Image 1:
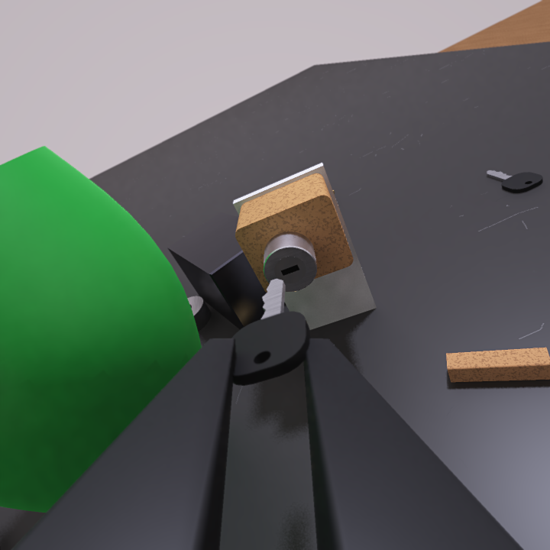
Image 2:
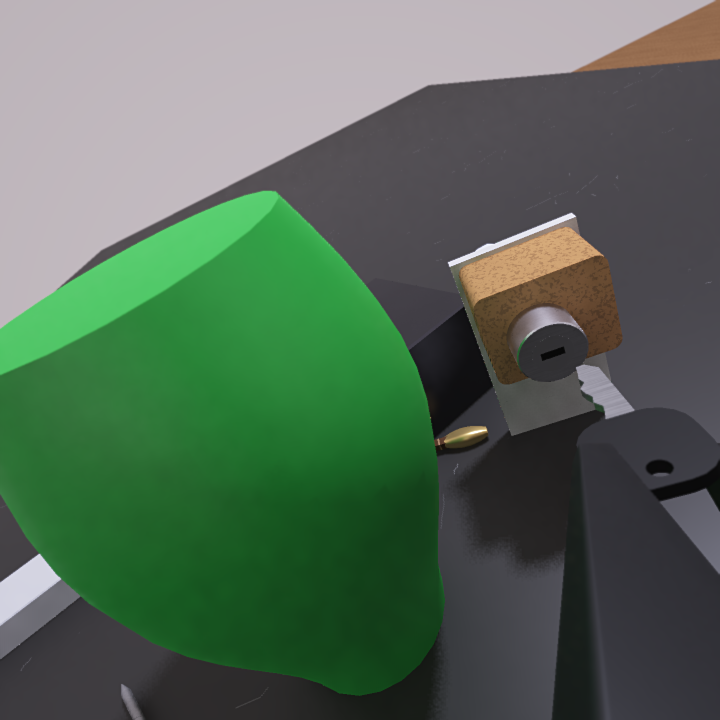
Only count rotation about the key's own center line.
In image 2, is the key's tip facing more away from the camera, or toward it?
away

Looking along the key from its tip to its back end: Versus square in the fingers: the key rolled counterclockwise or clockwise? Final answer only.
clockwise
